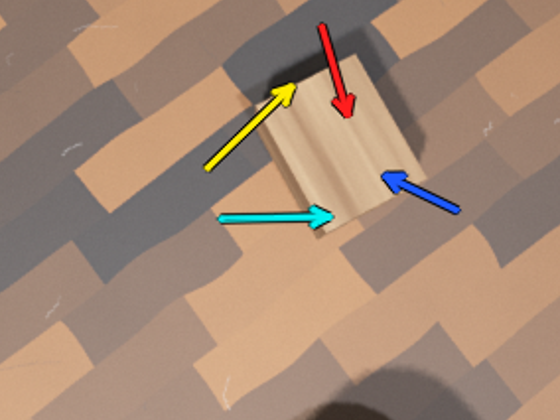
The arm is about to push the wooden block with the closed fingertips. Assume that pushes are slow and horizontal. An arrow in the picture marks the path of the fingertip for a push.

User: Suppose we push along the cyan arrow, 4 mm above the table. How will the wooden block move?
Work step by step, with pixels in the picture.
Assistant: The push goes from (221, 218) to (328, 216).
In the picture, it goes mostly right.
The center of mass is at (335, 150). Projected to the push's height, it's at (331, 155).
The push's line passes below the center of mass.
Pushing right, below the center of mass, turns it counterclockwise.
Answer: It slides, and turns counterclockwise by about 15° (seen from above).
